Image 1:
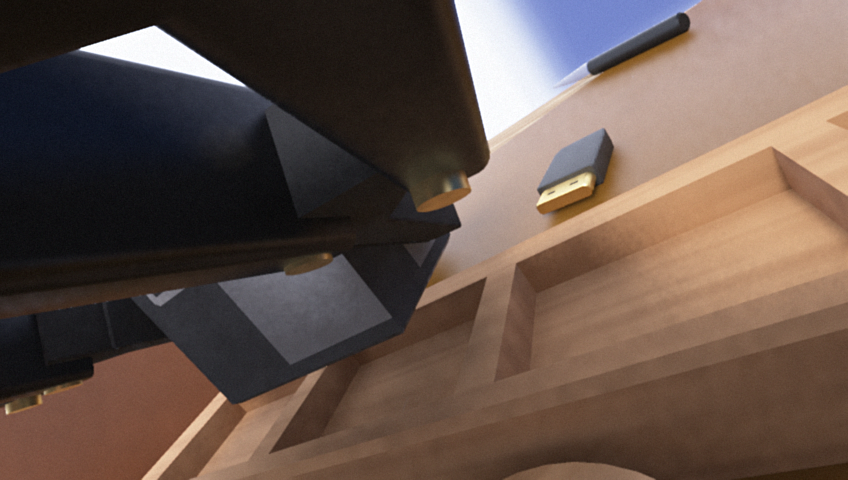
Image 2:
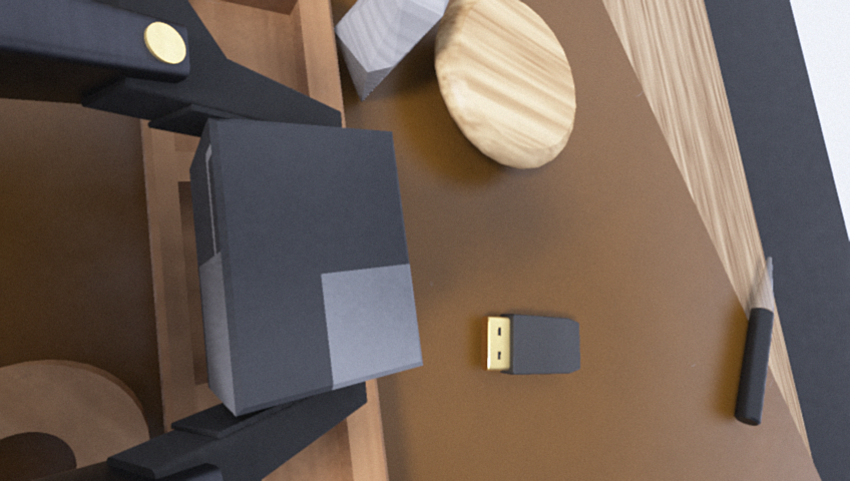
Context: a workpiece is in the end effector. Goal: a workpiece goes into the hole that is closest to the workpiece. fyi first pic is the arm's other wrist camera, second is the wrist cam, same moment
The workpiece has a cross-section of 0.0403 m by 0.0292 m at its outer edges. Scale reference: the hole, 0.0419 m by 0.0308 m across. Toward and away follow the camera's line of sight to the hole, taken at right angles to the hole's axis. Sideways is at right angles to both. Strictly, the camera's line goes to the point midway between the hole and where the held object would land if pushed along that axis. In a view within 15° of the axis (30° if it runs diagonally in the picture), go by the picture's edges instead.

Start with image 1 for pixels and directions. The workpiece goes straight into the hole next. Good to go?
Yes. It's lined up and straight, so guide it straight in.
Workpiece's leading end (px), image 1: (348,320)
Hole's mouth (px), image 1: (382,361)
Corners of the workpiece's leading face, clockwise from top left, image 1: (316,312), (448,241), (403,333), (242,403)
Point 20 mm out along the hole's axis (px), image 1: (315,280)
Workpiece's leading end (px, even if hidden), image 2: (277,268)
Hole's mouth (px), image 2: (263,272)
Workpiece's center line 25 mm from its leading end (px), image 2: (320,254)
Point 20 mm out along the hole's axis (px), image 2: (289,264)
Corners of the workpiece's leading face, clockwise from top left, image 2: (194,175), (330,177), (350,349), (212,380)
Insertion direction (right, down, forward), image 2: [-0.54, 0.15, 0.83]
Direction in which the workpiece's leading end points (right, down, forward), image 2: [-0.54, 0.15, 0.83]
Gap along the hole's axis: 10.4 mm
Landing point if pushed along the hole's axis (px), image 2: (265,272)
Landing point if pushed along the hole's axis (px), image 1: (382,360)
